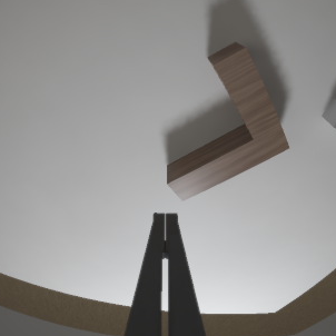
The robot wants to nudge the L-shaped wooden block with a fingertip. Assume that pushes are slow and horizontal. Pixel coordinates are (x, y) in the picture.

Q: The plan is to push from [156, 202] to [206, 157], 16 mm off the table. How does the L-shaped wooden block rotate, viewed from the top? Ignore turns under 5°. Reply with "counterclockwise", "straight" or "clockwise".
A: straight
